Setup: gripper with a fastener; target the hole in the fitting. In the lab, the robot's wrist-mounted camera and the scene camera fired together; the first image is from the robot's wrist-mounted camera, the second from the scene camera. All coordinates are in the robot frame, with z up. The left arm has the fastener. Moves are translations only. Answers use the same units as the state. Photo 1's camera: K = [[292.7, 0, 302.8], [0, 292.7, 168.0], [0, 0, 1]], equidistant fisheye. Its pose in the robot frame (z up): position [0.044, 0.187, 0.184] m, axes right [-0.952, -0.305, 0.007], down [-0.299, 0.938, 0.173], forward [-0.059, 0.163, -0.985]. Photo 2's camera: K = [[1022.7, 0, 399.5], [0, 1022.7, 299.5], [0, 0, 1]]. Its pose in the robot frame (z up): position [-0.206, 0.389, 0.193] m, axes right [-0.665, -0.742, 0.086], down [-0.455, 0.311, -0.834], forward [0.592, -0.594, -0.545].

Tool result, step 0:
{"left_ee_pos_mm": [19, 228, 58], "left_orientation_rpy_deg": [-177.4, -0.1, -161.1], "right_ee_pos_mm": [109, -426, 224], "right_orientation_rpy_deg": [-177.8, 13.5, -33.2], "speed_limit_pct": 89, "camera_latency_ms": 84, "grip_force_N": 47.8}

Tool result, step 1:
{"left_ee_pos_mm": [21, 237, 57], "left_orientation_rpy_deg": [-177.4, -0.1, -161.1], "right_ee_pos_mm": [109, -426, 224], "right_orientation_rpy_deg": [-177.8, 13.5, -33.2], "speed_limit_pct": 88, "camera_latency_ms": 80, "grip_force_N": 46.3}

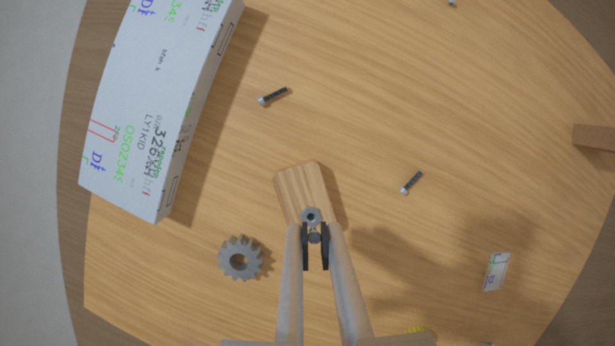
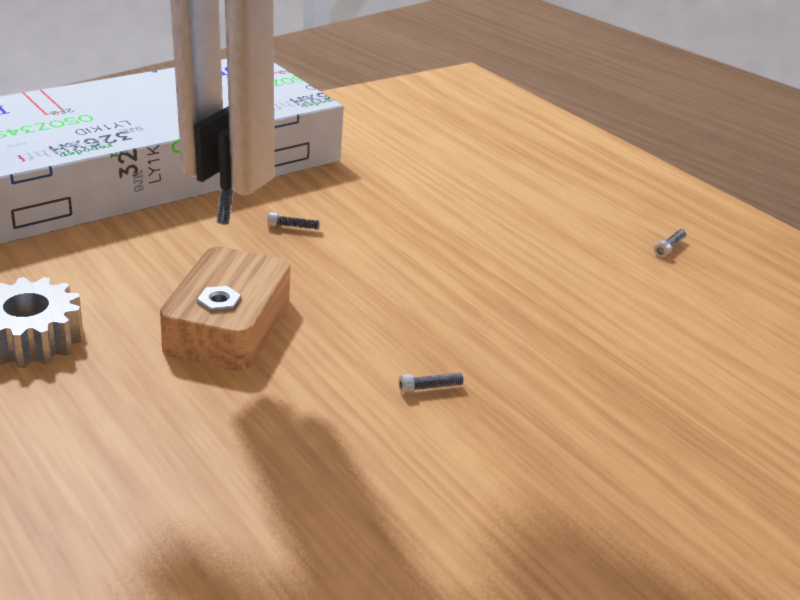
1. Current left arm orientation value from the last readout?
[-177.4, -0.1, -161.1]
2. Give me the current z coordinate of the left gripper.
57 mm
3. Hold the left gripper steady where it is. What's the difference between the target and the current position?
[0, 0, 0]
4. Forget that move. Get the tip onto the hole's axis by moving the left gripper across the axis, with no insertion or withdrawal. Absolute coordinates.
[21, 239, 57]
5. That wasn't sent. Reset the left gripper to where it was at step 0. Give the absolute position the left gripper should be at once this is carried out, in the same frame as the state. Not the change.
[19, 228, 58]
